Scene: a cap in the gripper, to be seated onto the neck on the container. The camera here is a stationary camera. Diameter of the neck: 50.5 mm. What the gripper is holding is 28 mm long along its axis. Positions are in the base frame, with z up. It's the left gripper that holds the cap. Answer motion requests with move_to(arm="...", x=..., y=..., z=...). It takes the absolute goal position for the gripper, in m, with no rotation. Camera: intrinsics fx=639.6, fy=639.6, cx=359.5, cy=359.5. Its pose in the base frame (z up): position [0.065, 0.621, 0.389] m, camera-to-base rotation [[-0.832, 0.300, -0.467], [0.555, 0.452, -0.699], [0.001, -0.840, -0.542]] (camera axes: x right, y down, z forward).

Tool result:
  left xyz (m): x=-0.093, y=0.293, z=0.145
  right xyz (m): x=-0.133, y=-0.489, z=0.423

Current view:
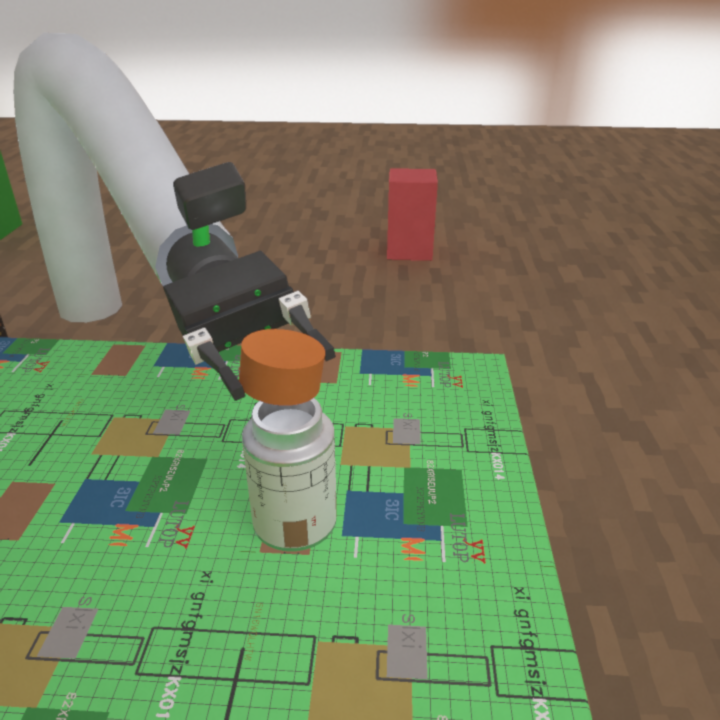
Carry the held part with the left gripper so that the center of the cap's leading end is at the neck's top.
move_to(arm="left", x=-0.096, y=0.294, z=0.120)

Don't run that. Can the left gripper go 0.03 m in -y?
move_to(arm="left", x=-0.093, y=0.263, z=0.145)
